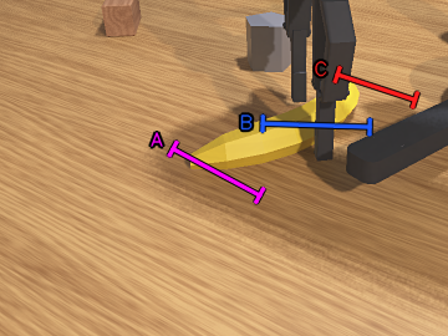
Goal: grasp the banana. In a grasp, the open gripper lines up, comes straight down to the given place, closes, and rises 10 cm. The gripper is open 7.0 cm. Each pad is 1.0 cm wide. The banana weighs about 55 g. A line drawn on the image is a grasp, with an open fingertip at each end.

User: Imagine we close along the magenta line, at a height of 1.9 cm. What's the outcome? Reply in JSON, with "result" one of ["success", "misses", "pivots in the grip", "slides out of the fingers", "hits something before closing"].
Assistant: {"result": "misses"}
